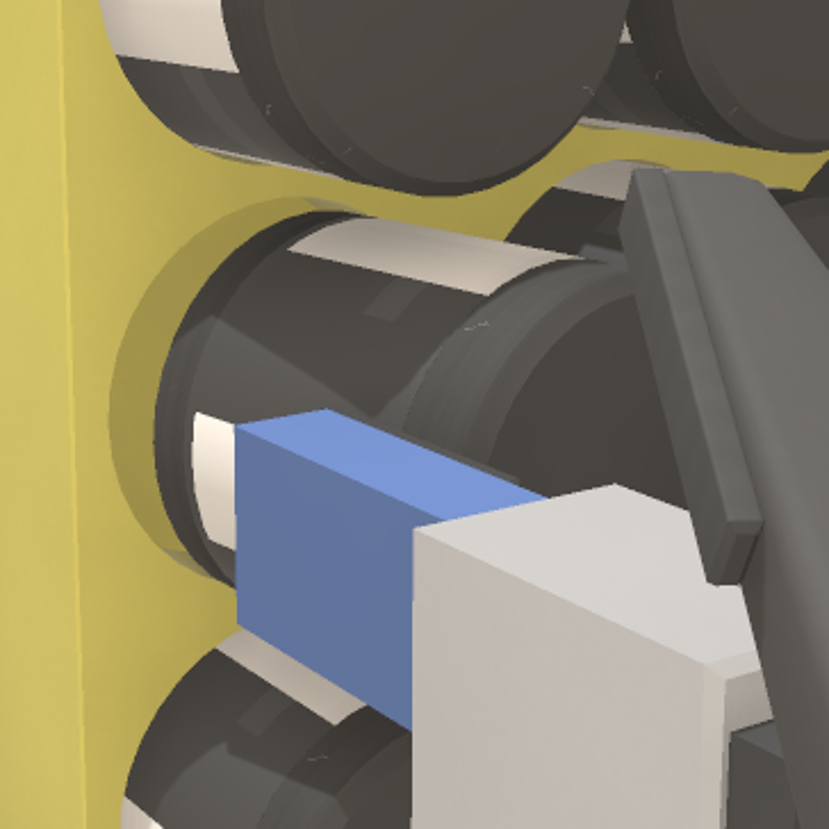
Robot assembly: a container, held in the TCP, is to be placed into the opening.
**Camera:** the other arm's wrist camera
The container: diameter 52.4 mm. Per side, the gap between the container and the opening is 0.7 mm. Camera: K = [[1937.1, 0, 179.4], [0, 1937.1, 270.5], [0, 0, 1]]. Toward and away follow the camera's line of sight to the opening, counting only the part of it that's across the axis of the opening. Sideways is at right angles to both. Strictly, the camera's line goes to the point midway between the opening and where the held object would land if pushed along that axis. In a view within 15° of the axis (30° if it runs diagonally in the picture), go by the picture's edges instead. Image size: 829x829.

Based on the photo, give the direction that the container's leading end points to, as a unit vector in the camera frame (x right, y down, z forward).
[-0.60, -0.16, 0.78]

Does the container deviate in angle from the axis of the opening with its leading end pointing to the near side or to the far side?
Near side

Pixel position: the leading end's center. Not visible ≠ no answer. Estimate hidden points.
[302, 402]

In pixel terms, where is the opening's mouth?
[284, 393]

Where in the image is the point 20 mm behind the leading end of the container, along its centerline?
[406, 435]

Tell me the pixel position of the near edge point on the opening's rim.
[126, 329]

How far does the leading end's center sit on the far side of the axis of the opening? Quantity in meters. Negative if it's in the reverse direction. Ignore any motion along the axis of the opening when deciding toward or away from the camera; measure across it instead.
0.000

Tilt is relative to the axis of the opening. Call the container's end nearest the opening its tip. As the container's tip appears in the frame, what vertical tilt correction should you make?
Tip tilted up

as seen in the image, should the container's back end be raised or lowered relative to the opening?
it should be lowered.

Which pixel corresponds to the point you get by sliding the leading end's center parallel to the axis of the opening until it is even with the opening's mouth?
[283, 395]
